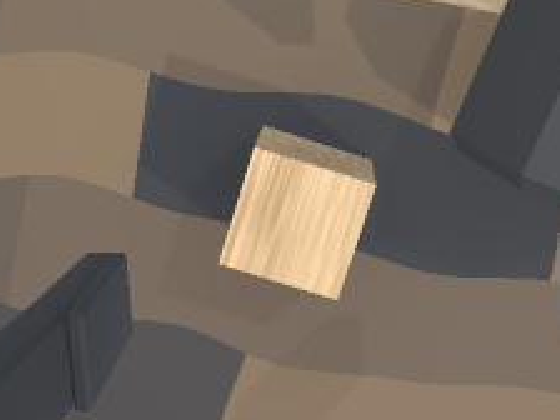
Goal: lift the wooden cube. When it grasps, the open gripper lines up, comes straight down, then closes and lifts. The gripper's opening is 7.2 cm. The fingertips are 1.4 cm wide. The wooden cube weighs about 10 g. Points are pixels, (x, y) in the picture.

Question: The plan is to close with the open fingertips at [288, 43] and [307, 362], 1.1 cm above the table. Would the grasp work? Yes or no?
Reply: Yes
